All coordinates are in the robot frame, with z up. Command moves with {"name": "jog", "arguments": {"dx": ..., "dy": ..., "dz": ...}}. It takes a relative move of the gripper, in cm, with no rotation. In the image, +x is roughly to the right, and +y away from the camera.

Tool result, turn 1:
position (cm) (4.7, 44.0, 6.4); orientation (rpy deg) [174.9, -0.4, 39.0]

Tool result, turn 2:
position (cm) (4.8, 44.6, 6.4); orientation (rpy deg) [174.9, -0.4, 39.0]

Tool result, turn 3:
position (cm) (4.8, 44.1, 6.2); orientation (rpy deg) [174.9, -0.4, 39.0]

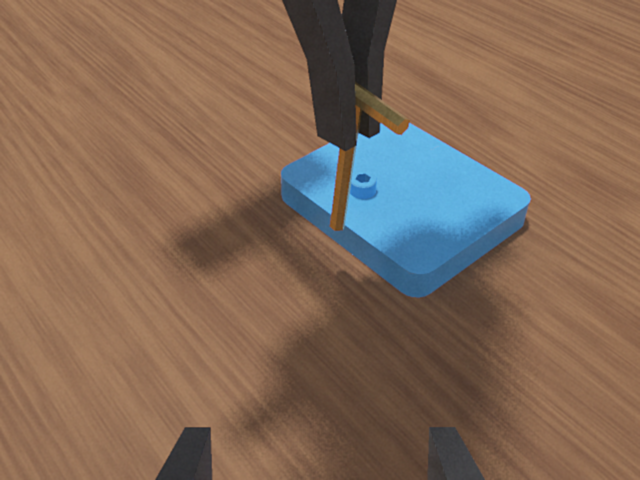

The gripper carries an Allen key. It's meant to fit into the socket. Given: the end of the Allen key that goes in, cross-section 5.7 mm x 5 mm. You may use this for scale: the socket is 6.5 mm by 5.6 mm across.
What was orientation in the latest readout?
[174.9, -0.4, 39.0]

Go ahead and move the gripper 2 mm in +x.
{"name": "jog", "arguments": {"dx": 0.2, "dy": 0.0, "dz": 0.0}}
